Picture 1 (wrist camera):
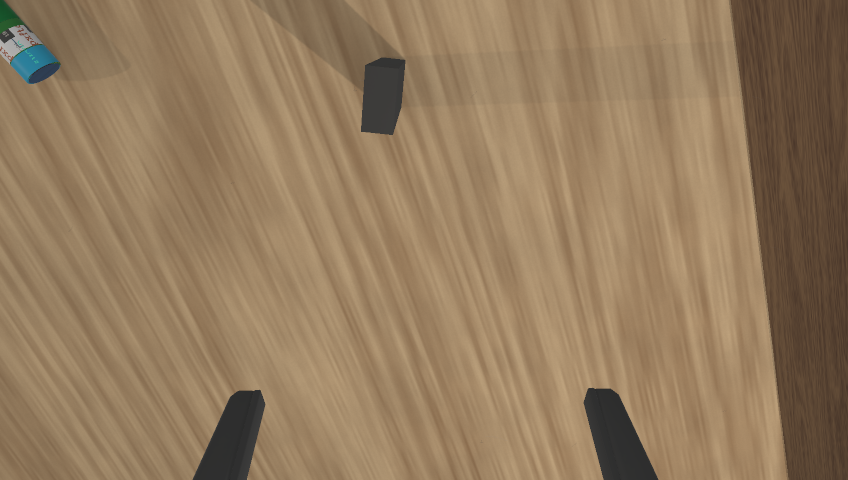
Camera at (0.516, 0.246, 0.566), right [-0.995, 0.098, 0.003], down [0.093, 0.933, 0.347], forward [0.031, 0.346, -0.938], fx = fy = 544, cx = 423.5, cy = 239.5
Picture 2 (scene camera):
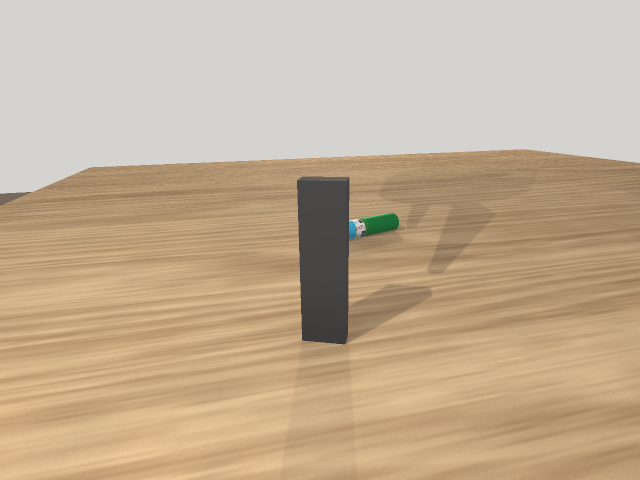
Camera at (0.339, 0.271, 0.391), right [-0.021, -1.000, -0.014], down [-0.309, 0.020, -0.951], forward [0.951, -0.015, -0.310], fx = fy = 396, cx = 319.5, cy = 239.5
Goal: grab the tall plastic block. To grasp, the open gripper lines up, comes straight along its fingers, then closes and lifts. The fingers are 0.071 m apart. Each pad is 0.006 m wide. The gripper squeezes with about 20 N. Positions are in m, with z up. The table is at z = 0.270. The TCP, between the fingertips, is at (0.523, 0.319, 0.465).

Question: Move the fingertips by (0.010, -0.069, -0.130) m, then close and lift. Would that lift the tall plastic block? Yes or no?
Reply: Yes

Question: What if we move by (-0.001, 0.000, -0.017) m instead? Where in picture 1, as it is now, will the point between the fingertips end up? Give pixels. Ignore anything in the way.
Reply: (426, 353)

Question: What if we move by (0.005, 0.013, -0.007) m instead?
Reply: (408, 422)

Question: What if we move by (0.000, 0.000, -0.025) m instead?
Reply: (424, 337)
